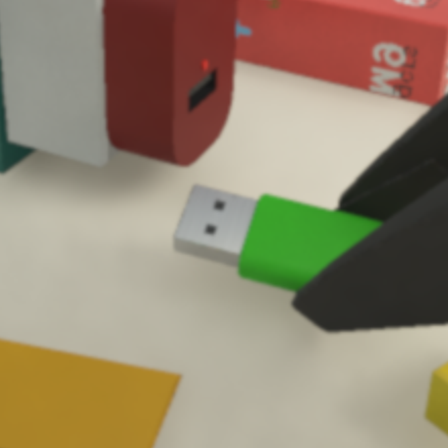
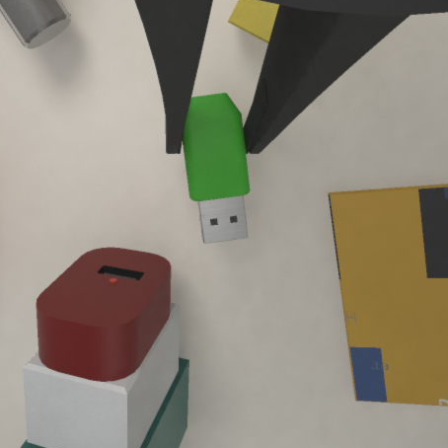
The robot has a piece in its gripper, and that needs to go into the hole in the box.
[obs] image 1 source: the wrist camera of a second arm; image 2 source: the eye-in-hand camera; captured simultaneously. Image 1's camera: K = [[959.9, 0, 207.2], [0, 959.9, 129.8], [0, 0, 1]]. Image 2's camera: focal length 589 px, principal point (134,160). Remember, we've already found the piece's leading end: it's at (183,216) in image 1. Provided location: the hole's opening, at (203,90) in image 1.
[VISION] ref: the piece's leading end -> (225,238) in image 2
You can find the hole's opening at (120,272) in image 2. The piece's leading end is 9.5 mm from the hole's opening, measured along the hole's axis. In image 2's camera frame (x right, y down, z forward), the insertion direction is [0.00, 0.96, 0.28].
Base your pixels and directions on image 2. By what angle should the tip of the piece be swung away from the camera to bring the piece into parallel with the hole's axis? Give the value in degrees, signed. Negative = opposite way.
8.2
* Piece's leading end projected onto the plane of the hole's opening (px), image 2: (223,270)
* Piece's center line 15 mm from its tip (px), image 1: (266,238)
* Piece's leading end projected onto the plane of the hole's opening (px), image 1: (136,202)
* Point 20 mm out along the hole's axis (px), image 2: (120,204)
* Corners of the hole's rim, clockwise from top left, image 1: (188,90), (217,66), (216,89), (188,114)

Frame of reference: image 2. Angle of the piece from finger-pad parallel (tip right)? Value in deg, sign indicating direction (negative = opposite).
7.9

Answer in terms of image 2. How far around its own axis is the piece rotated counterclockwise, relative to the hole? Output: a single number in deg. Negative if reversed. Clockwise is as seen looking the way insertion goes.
21.0
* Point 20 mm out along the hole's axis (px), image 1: (298,112)

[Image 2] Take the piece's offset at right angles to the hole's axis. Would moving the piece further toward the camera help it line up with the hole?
Yes

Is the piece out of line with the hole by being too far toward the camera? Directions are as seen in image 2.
No
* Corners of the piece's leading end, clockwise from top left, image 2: (202,239), (245,233), (248,238), (204,244)
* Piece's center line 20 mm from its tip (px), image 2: (216,166)
